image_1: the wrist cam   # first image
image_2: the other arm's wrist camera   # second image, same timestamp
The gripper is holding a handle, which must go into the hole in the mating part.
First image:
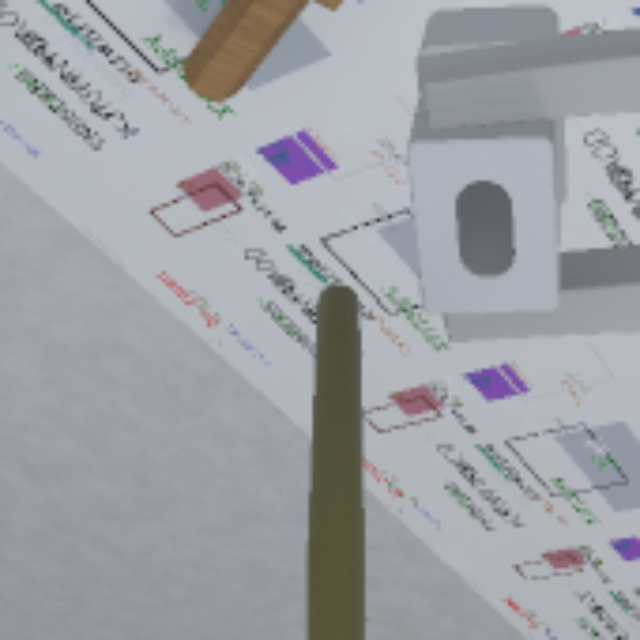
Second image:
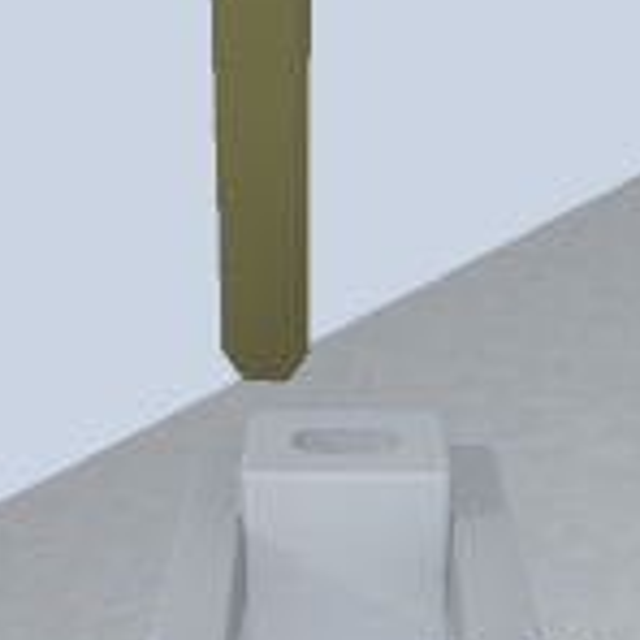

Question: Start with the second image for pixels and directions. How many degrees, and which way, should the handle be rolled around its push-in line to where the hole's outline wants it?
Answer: 4° counterclockwise.
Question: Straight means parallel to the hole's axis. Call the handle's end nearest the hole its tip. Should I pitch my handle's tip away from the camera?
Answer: No.
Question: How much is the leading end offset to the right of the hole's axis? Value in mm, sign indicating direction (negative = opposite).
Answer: -10.3
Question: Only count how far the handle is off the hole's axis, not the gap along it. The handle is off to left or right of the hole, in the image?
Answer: Left
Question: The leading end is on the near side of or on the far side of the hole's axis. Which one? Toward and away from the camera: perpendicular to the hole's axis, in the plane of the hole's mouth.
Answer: Far side
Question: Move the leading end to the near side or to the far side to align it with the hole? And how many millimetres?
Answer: Near side, 20.5 mm
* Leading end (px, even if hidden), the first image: (339, 311)
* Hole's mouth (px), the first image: (485, 229)
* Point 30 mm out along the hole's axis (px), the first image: (475, 342)
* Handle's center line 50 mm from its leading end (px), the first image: (337, 528)
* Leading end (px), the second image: (265, 375)
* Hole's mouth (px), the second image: (345, 440)
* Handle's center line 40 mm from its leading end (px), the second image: (261, 95)
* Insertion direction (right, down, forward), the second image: [0.00, 0.95, 0.31]
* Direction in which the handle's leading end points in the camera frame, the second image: [-0.01, 0.90, 0.43]
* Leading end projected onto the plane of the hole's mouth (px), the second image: (265, 377)
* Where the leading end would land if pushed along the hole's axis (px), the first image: (339, 310)
